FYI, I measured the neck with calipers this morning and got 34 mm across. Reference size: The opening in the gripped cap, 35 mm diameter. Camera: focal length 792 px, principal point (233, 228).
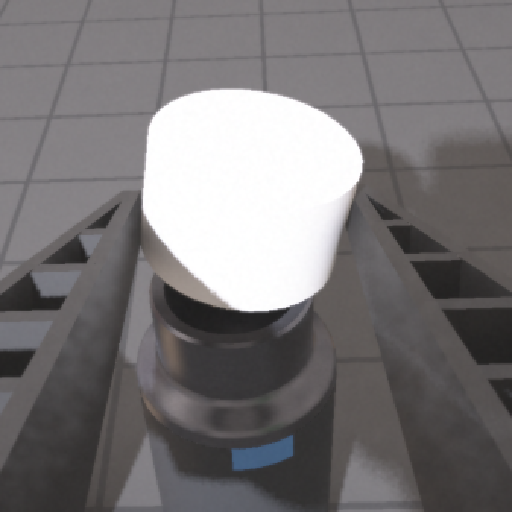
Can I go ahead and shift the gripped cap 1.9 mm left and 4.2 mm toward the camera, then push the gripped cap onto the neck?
Not yet. Tilt the gripped cap's upper end 11° left, pivoting on its lower end. Then make that move, and guide it straight on.
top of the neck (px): (231, 283)
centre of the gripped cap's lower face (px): (237, 242)
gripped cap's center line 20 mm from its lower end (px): (252, 161)
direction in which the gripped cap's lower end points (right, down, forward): [-0.14, 0.77, 0.62]
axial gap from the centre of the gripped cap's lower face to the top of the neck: 7.5 mm
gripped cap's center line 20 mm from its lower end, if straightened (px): (233, 162)
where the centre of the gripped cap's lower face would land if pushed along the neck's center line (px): (239, 269)
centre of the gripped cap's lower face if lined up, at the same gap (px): (229, 256)
